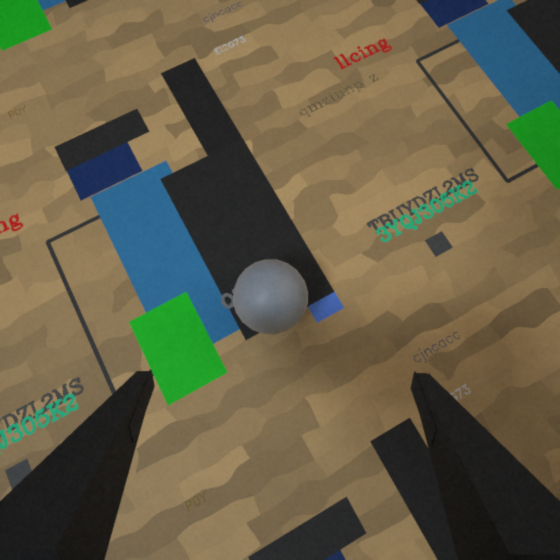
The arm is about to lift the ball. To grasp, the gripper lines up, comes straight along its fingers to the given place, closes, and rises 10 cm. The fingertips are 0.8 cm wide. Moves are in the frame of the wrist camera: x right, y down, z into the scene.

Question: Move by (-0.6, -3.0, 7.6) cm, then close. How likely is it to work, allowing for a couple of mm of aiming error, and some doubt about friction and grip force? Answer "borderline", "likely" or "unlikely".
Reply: borderline

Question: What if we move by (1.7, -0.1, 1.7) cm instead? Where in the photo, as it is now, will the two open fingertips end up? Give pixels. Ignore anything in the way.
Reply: (209, 366) and (442, 368)

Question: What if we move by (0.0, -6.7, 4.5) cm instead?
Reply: (182, 206) and (381, 207)

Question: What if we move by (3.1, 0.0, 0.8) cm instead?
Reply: (243, 373) and (490, 375)

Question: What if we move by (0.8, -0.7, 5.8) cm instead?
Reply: (205, 336) and (392, 338)

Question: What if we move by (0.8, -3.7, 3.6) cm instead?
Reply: (196, 273) and (405, 275)

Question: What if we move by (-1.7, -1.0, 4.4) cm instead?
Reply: (144, 334) and (344, 335)

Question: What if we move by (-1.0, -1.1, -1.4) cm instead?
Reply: (106, 352) and (392, 354)

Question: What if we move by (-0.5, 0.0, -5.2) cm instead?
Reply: (64, 428) and (458, 432)
